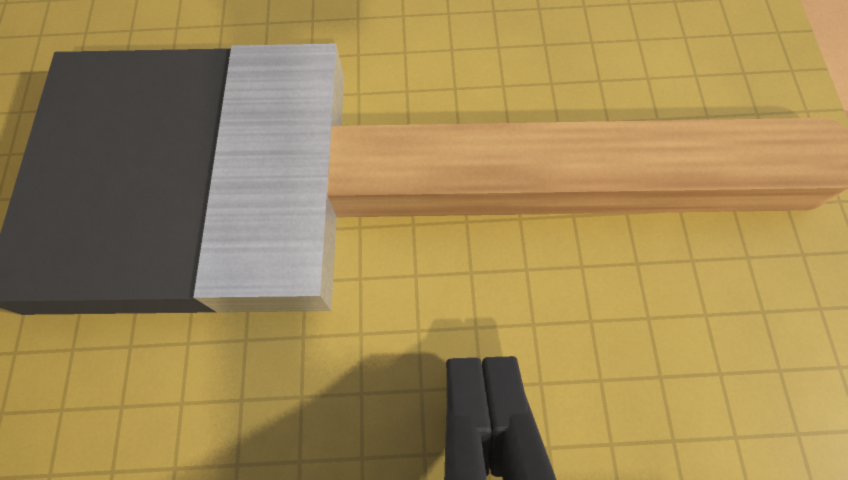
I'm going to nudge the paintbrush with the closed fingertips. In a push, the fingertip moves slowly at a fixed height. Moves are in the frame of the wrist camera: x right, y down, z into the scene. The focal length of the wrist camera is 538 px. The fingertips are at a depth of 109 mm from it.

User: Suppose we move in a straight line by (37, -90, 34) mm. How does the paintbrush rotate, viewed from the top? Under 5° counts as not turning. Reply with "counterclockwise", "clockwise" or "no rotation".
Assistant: counterclockwise

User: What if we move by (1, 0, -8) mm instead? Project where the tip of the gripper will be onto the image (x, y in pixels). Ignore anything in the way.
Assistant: (489, 390)

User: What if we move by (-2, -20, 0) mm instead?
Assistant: (470, 282)

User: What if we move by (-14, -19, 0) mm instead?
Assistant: (414, 284)
